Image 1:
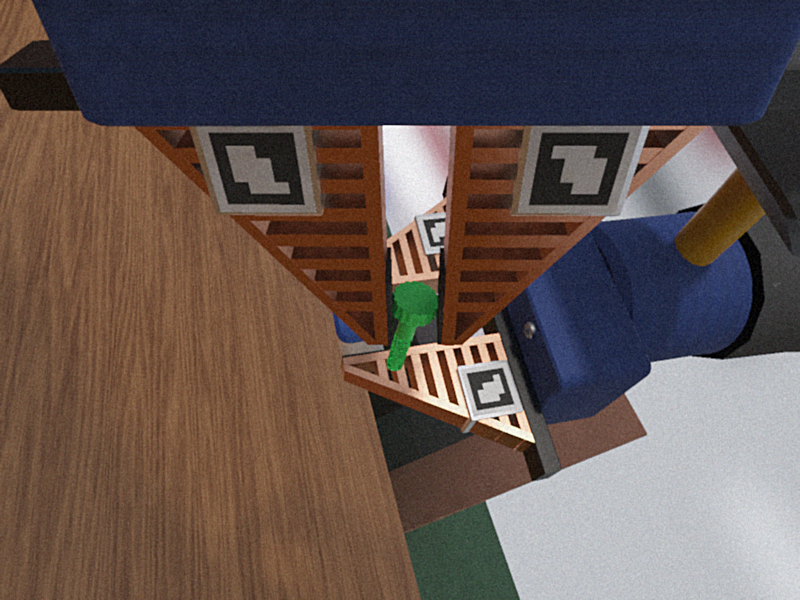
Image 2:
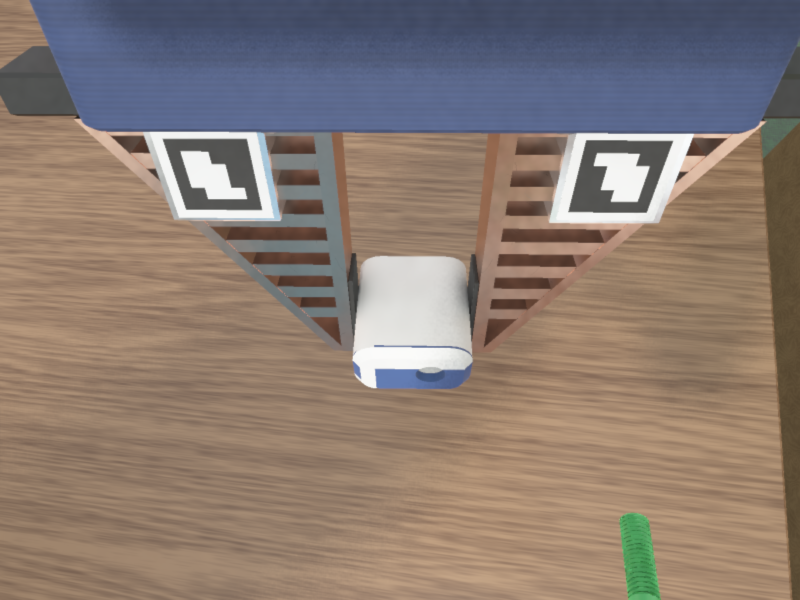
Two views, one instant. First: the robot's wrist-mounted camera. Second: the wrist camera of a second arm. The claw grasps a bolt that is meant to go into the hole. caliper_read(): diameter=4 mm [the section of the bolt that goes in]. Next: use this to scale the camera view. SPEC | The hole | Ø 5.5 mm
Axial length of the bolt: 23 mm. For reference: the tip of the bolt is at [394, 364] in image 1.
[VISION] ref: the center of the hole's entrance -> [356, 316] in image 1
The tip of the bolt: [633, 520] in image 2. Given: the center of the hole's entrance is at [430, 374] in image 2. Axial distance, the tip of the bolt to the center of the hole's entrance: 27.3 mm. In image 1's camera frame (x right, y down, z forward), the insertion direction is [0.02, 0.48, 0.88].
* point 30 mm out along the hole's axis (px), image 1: [345, 262]
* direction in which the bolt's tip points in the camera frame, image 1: [-0.20, 0.67, 0.71]
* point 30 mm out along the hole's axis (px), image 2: [433, 549]
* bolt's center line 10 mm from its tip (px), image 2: [643, 590]
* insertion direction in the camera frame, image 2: [0.02, -0.79, 0.62]
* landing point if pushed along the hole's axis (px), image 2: [595, 357]
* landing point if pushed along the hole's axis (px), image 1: [396, 401]

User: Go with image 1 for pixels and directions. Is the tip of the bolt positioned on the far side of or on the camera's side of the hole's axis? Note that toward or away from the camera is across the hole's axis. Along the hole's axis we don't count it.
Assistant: camera's side

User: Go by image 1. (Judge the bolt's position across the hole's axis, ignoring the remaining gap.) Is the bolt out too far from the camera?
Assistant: No

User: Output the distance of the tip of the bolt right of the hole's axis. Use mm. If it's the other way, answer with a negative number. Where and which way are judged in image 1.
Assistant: 7.9

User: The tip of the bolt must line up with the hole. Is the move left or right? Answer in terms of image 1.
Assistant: left

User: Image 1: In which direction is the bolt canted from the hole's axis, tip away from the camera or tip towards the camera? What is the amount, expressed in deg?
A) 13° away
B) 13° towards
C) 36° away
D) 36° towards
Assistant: B

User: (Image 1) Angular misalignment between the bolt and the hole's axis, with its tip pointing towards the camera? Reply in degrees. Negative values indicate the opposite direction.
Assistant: 13

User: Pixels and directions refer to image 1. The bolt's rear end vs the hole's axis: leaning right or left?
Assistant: right

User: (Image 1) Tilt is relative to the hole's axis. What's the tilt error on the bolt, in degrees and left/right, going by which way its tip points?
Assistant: 15° left
